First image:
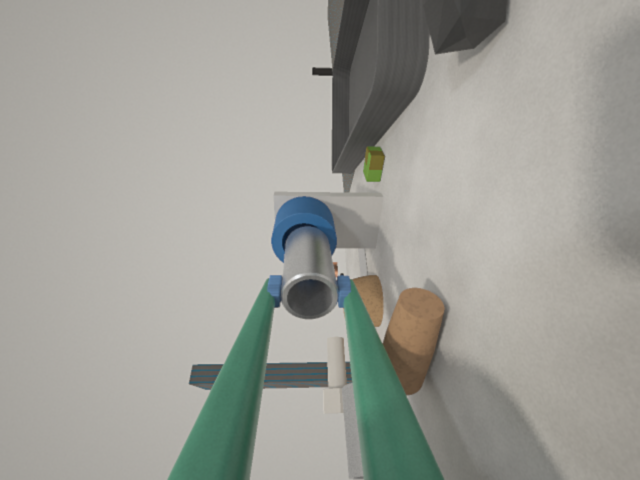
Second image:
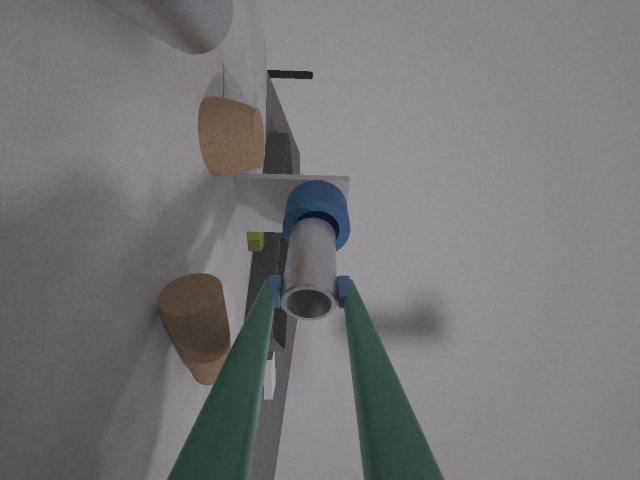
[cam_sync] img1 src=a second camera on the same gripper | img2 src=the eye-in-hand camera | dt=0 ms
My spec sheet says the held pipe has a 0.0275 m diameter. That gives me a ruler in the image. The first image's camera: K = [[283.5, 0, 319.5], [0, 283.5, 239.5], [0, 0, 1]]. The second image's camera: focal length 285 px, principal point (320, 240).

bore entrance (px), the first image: (304, 243)
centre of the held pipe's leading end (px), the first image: (307, 246)
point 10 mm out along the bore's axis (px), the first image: (304, 251)
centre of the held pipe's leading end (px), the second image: (312, 236)
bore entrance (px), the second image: (316, 230)
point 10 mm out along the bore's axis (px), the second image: (316, 240)
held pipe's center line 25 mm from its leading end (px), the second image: (311, 264)
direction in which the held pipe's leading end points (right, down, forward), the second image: [0.02, -0.64, 0.77]
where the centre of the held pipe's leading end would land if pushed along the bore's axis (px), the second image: (313, 231)
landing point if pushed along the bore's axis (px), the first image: (307, 242)
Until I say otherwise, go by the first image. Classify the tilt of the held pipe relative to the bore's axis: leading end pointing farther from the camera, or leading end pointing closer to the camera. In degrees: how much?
3 degrees farther
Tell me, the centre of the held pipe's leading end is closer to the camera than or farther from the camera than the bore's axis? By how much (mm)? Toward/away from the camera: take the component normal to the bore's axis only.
0.5 mm closer
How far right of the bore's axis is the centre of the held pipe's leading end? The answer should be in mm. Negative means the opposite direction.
2.1
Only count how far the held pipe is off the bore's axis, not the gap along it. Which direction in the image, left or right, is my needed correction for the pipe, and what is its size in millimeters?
Left, 2.1 mm
